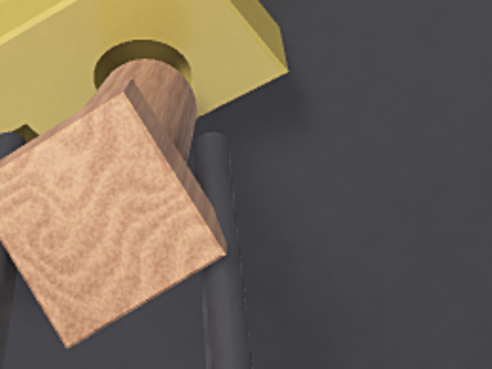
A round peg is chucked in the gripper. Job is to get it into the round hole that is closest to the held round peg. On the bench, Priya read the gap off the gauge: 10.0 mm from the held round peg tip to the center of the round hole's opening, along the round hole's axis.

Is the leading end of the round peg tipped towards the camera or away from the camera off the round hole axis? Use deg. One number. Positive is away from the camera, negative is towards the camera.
31
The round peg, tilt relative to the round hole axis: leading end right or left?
Right
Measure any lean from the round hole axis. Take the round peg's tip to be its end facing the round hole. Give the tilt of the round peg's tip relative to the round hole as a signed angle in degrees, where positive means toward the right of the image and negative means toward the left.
+6°
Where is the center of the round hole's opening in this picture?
[142, 77]
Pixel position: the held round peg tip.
[146, 109]
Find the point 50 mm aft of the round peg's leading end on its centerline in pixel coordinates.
[109, 190]
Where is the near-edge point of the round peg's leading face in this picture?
[149, 59]
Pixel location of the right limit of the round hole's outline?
[191, 77]
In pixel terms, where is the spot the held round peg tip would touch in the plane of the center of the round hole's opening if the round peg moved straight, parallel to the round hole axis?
[146, 74]
